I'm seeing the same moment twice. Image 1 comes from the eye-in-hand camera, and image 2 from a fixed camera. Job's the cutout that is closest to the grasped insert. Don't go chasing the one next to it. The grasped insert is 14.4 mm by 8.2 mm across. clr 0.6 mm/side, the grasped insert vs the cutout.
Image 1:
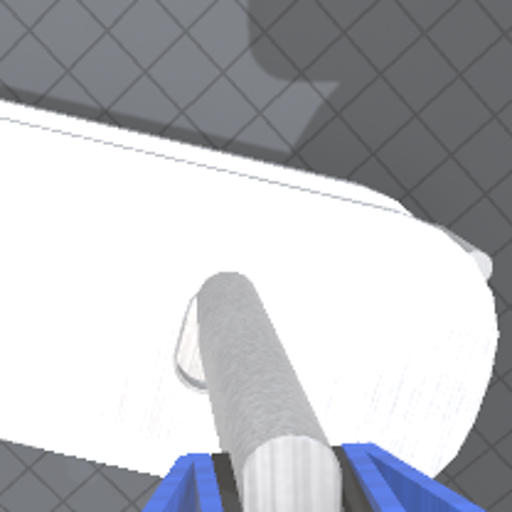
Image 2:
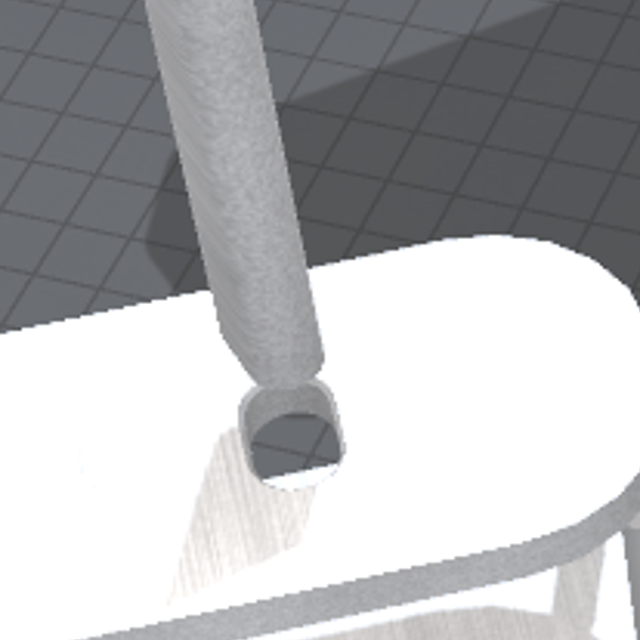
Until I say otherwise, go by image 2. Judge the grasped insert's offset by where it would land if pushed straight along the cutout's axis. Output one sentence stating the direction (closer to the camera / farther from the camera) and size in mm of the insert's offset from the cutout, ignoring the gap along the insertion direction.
The insert is 5 mm farther from the camera.
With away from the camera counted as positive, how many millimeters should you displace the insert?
-5 mm
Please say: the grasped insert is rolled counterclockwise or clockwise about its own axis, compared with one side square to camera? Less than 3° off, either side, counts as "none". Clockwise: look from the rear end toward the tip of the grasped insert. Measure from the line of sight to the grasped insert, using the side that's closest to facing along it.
Counterclockwise
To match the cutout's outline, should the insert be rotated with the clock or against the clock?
with
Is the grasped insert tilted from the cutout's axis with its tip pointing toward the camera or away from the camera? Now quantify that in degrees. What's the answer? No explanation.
0°
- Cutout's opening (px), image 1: (215, 339)
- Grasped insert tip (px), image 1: (227, 323)
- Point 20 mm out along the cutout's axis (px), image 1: (225, 376)
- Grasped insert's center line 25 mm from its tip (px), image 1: (243, 371)
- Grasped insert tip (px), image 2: (272, 344)
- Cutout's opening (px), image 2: (291, 430)
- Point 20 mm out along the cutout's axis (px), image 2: (263, 298)
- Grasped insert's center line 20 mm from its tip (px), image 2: (243, 208)
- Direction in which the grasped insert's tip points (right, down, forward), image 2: [0.08, 0.67, 0.74]
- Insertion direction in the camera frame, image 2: [0.08, 0.67, 0.74]
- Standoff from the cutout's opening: 9 mm
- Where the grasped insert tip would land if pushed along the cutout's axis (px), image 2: (284, 400)
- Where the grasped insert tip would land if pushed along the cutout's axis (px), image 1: (223, 309)
